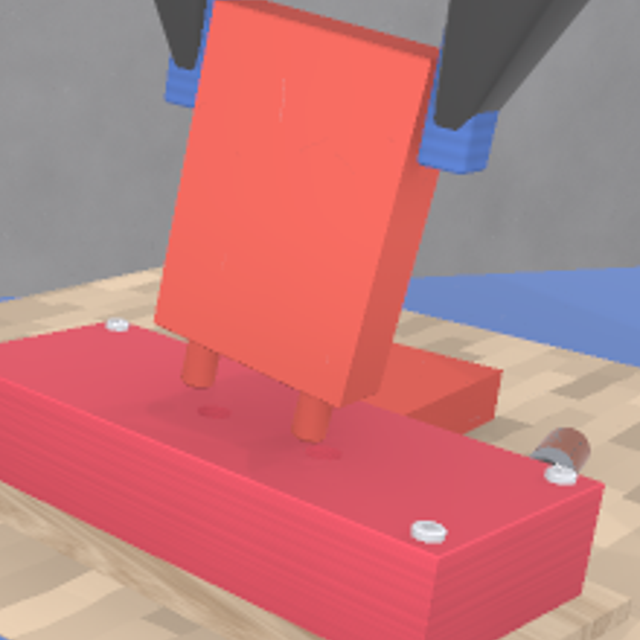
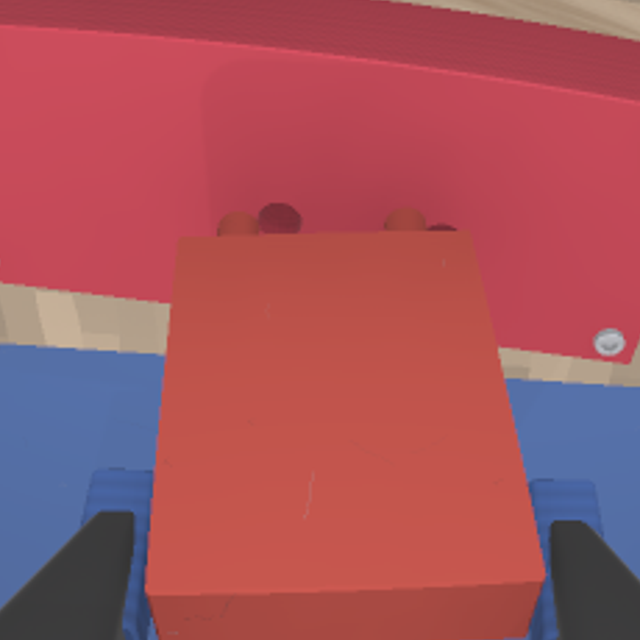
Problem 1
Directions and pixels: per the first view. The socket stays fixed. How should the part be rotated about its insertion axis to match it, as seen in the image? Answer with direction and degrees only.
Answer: clockwise 5 degrees

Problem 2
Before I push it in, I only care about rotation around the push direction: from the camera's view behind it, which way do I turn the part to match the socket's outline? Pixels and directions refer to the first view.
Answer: Clockwise

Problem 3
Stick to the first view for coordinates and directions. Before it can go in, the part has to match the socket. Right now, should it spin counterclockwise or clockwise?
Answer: clockwise

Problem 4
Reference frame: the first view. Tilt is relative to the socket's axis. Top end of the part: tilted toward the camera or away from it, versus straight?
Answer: Toward

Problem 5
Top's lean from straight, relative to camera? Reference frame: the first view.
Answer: 5° toward the camera.

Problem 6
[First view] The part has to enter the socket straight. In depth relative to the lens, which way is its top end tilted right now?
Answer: Toward the lens

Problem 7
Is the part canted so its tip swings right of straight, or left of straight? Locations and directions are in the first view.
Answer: Left

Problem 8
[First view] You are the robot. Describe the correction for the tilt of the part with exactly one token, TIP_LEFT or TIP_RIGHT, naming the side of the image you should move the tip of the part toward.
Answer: TIP_RIGHT

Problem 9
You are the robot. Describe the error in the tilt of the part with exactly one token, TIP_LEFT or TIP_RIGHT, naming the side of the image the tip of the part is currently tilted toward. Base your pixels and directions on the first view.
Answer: TIP_LEFT

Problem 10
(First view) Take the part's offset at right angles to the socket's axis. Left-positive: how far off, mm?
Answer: 3.5 mm

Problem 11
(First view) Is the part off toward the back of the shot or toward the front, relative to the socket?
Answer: Toward the back

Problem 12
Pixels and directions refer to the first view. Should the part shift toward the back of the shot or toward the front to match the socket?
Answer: Toward the front

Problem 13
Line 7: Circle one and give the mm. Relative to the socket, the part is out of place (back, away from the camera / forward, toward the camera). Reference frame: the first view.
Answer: Back, away from the camera, 5.5 mm
